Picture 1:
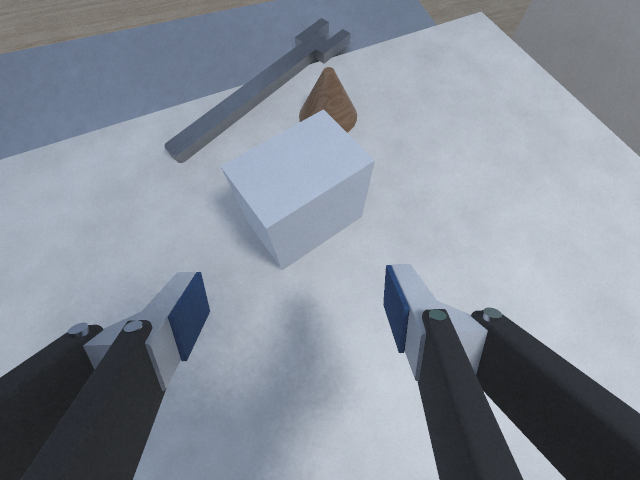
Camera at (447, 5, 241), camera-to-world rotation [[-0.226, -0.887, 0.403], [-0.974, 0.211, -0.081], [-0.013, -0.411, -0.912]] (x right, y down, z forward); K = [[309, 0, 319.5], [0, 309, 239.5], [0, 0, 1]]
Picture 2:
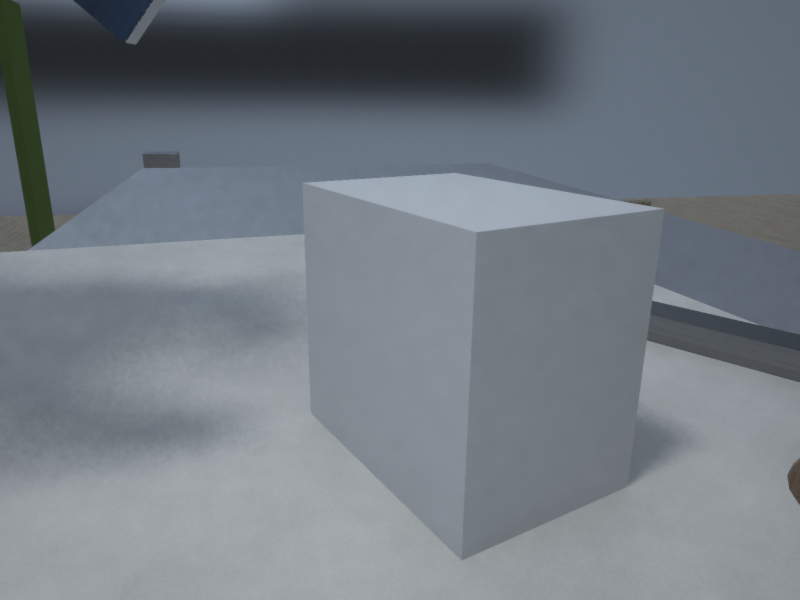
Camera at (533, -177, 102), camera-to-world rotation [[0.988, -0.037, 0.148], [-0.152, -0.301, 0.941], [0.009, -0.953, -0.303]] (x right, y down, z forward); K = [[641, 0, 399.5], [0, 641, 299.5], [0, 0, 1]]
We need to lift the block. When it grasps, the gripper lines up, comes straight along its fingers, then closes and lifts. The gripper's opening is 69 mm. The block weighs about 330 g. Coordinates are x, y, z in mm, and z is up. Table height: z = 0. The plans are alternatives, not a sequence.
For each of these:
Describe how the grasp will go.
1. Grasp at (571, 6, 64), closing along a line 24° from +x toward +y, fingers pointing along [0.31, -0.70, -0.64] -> It's held firmly, and lifts cleanly.
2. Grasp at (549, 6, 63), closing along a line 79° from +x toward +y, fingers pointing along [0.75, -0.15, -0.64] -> It slips out as the fingers close.
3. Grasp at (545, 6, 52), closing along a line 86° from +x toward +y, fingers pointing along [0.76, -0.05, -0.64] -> It slips out as the fingers close.
